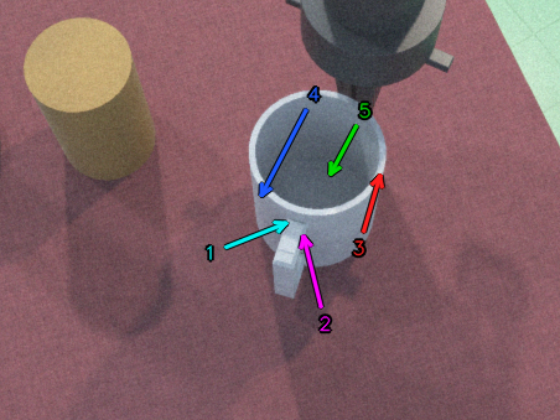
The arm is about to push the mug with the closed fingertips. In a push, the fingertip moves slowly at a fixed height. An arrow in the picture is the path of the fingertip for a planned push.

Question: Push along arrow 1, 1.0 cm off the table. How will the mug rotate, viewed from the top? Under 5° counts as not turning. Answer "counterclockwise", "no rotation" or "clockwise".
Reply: no rotation
